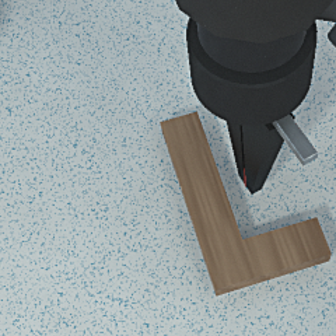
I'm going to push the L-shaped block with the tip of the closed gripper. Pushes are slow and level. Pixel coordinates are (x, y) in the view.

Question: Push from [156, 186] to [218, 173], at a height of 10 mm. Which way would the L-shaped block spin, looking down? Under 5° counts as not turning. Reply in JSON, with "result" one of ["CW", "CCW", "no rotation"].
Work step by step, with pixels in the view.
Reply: In the view, it goes mostly right.
The center of mass is at [228, 214].
The push's line passes above the center of mass.
Pushing right, above the center of mass, turns it clockwise.
Answer: {"result": "CW"}
